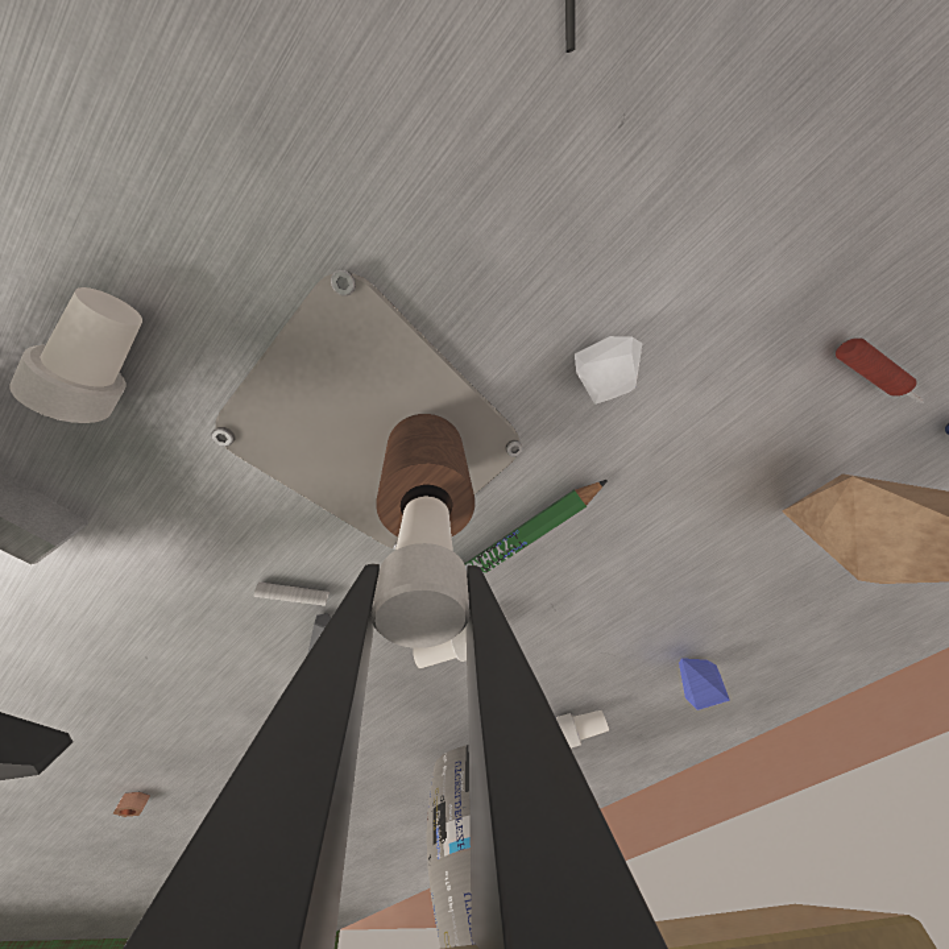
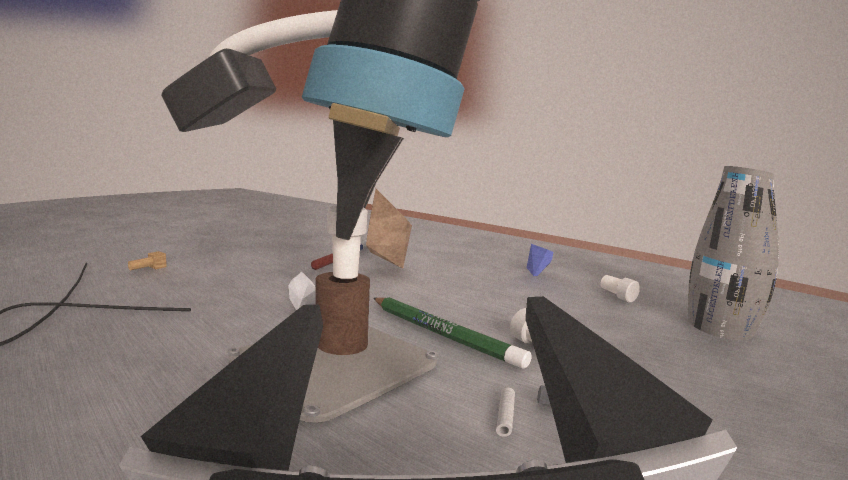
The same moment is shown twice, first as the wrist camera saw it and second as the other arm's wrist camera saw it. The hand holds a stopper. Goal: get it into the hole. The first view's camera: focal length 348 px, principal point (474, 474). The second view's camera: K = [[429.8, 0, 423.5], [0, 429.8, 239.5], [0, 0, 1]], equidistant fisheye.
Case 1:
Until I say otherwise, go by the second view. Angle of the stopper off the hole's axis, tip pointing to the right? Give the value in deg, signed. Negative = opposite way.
0

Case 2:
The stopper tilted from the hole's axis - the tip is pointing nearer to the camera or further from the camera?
Further

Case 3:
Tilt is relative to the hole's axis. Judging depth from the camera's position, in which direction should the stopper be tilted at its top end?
Away from the camera's position

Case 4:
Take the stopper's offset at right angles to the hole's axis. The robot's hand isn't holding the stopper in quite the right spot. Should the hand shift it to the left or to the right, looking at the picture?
It should shift it to the left.

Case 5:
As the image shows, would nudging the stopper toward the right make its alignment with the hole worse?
Yes

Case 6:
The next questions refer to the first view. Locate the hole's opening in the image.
(426, 506)

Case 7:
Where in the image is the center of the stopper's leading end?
(426, 515)

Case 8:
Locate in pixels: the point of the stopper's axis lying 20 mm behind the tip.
(423, 564)

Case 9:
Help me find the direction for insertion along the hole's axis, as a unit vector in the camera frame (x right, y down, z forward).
[-0.13, -0.51, 0.85]

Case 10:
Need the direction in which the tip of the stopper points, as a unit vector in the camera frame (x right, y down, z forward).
[-0.09, -0.51, 0.86]

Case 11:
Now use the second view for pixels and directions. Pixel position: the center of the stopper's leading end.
(345, 274)

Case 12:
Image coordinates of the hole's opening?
(342, 278)

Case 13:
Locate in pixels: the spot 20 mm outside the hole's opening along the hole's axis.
(344, 242)

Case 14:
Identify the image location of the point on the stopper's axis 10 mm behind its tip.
(346, 256)

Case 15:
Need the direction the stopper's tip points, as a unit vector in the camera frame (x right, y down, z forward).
[-0.07, 0.97, 0.23]

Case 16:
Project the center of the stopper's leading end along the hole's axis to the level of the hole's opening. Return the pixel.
(345, 279)

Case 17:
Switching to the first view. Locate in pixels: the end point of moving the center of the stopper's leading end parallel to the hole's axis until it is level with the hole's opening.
(426, 510)
